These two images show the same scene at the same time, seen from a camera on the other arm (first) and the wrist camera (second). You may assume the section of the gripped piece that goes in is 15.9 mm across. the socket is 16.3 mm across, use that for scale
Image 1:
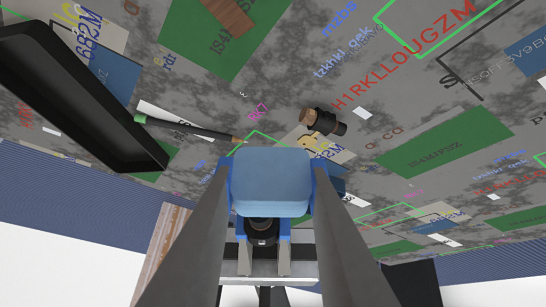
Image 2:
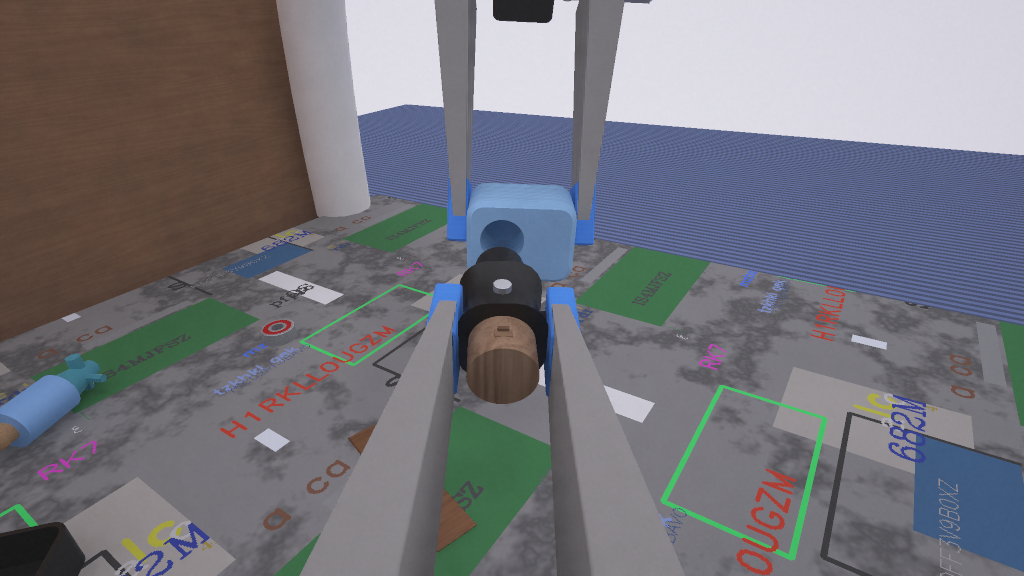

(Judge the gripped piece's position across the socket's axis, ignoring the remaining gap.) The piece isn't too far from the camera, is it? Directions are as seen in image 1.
No, it isn't.
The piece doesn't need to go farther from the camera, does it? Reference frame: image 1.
Yes, it does.
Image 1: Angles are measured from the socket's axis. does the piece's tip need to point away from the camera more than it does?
yes
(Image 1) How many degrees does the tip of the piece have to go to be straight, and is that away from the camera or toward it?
3°, away from the camera
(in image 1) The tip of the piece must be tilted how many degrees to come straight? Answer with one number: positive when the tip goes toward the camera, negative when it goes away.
-3°
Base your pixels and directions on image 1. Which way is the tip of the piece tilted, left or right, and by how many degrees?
Left, 3 degrees
